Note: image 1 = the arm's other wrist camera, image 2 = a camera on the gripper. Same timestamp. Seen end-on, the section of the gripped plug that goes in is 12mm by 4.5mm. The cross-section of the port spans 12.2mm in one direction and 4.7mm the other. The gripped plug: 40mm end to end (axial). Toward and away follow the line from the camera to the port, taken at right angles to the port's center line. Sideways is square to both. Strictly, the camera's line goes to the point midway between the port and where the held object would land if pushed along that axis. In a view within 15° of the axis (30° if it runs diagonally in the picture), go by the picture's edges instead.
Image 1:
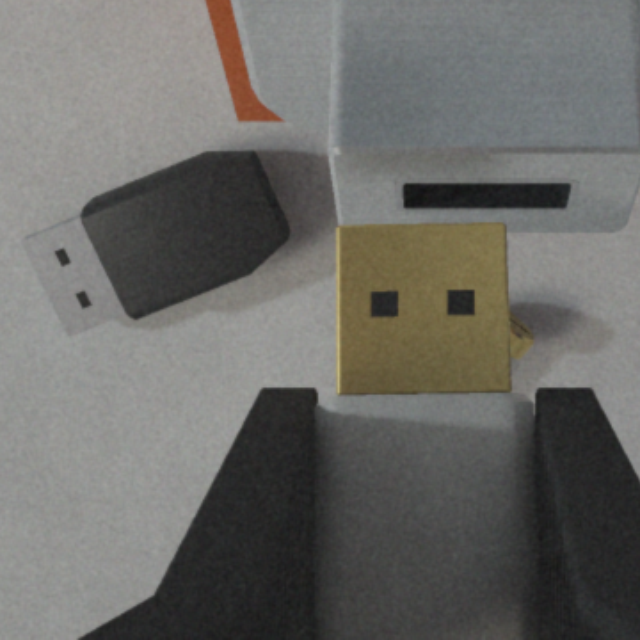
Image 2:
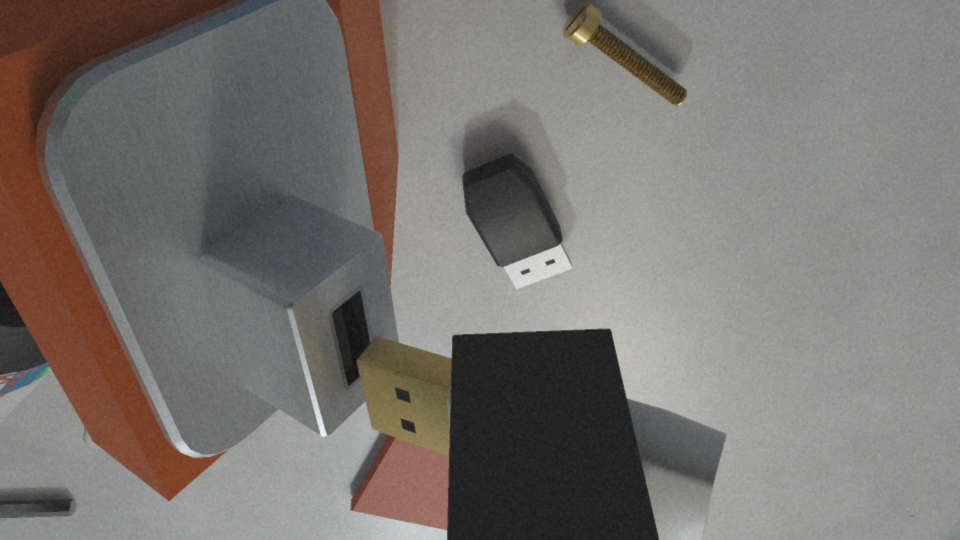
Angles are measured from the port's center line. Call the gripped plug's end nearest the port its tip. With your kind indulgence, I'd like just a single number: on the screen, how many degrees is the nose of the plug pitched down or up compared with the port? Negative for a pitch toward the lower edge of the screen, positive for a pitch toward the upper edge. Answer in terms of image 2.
-9.8°
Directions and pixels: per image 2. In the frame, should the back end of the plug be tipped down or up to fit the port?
down
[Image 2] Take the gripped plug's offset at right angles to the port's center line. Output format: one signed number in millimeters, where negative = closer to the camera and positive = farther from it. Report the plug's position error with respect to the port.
3.5
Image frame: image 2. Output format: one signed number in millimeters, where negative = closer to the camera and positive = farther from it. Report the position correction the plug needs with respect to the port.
-3.5
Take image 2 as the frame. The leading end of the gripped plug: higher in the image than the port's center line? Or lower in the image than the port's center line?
lower
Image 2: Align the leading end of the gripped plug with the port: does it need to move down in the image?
no
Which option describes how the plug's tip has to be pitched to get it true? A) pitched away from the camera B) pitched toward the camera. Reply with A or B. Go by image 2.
A
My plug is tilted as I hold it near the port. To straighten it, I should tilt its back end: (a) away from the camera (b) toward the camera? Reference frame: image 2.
b
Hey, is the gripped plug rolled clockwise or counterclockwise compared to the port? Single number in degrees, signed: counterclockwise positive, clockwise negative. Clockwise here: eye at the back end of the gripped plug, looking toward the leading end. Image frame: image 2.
0.0
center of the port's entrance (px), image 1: (486, 195)
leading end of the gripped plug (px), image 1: (421, 229)
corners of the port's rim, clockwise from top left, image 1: (402, 182), (572, 182), (566, 208), (403, 208)
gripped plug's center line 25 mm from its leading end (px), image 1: (427, 593)
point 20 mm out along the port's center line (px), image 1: (491, 467)
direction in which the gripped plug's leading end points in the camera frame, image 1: [-0.02, -0.97, 0.25]
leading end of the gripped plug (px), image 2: (372, 383)
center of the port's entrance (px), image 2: (353, 339)
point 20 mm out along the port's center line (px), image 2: (493, 413)
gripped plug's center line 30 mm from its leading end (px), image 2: (618, 462)
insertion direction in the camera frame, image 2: [-0.81, -0.35, 0.47]
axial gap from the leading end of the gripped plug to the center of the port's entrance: 3.1 mm
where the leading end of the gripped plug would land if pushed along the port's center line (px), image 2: (353, 372)
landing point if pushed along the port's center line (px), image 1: (421, 190)
